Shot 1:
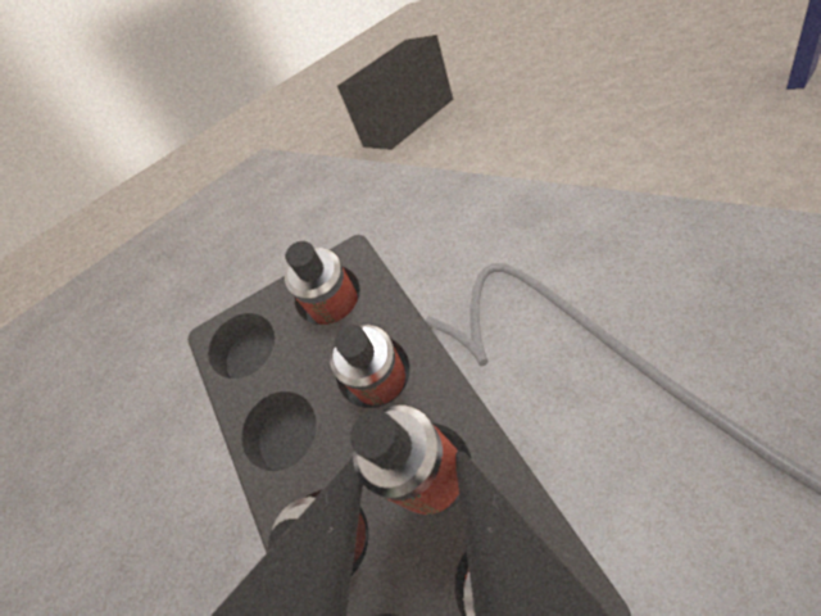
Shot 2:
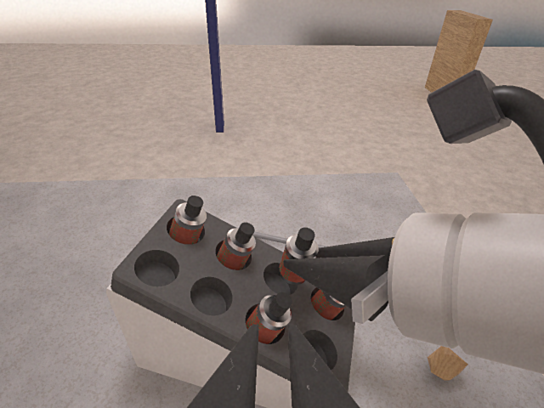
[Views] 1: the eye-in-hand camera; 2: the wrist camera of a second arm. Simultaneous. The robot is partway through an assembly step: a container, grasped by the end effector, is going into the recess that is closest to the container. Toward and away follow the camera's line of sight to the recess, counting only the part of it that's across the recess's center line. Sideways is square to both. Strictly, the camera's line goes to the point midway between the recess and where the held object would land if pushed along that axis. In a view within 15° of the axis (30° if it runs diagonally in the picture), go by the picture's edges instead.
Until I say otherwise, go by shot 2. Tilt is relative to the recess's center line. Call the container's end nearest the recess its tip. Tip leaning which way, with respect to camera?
Away from the camera.
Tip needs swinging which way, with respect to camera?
Toward the camera.
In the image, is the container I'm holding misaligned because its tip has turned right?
Yes
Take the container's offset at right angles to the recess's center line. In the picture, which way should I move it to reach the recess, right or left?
left
